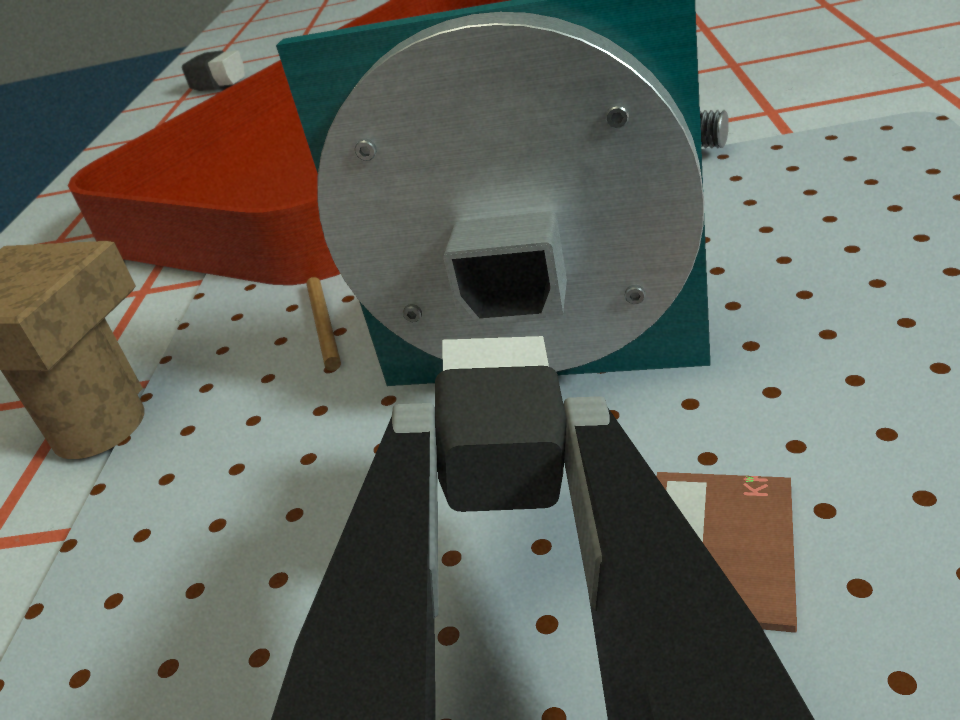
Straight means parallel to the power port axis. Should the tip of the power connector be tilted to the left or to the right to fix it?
The tip should be tilted to the right.

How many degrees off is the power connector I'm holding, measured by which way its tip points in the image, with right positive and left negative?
-10°

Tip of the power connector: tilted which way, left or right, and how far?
10° to the left

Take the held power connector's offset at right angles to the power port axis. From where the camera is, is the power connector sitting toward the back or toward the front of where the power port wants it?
back

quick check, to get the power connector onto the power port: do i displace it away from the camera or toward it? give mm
toward the camera, 4.5 mm

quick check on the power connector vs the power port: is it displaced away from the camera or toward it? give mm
away from the camera, 4.5 mm

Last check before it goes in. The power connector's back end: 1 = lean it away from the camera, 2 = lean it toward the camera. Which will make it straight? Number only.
1

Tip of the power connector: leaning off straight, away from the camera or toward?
Away

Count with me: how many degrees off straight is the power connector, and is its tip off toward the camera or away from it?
3 degrees, away from the camera.

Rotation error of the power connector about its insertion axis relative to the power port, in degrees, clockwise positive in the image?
+10

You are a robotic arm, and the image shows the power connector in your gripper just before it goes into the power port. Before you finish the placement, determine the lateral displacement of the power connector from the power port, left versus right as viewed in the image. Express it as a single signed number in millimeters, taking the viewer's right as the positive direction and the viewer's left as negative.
+1.2 mm

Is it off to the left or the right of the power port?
right

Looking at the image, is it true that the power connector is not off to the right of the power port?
No
